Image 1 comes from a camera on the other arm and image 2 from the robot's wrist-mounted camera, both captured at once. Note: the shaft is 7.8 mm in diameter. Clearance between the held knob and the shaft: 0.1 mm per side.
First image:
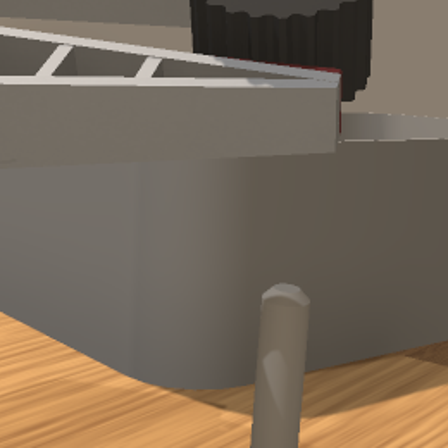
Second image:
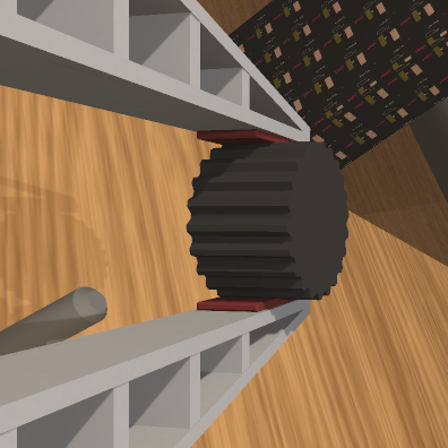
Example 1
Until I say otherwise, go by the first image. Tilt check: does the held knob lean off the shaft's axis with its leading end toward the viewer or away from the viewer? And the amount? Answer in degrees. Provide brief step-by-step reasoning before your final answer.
If it were straight, the held knob would be seen about 85° from end-on
It's seen about 58° from end-on
Its tail end leans 85 - 58 = 27° toward the viewer, so its leading end points away from the viewer
Answer: Away, 27°

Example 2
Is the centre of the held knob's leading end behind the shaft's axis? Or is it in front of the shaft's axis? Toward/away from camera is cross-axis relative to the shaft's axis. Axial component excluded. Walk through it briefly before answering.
The first image: leading end at [281, 69], shaft at [287, 288]
The second image: leading end at [233, 220], shaft at [97, 300]
Let g be the gap along the axis, d the offset away from the first image's camera, and s the offset to the right in the first image
s ≈ -3.7 mm
In the first image it looks 33.6 mm out along the axis: 0.95 g + 0.31 d = 33.6
In the second image it looks -0.9 mm across the axis (down is positive): -1.0 d + 0.08 s = -0.9
Solving: g = 35.2 mm, d = 0.6 mm
Answer: Behind
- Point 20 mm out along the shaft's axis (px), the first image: [297, 166]
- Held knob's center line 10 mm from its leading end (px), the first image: [280, 15]
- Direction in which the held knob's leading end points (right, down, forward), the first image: [0.07, 0.87, 0.49]
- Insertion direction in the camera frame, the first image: [-0.07, 1.00, 0.06]
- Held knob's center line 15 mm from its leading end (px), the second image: [311, 220]
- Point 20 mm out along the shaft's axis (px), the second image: [179, 255]
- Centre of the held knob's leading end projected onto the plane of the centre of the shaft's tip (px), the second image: [82, 303]
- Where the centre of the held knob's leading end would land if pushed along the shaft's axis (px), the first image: [264, 284]

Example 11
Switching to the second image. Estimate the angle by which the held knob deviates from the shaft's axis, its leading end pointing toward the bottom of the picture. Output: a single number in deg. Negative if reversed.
-26
